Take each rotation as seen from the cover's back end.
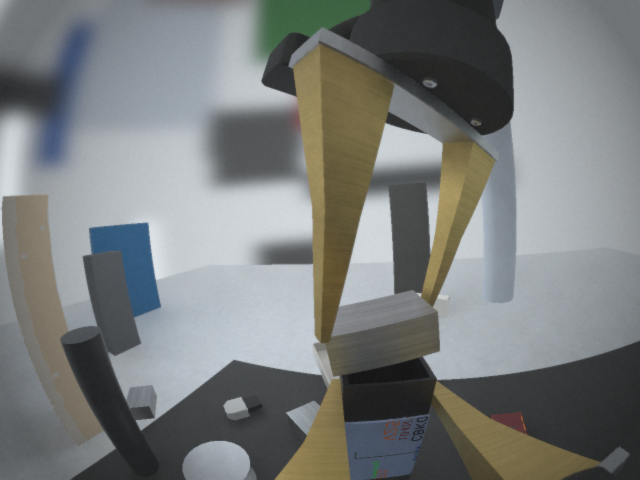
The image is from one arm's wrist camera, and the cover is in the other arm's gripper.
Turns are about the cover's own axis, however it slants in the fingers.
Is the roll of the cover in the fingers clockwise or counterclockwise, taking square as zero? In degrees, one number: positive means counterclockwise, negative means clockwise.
-33
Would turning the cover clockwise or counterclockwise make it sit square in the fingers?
Counterclockwise
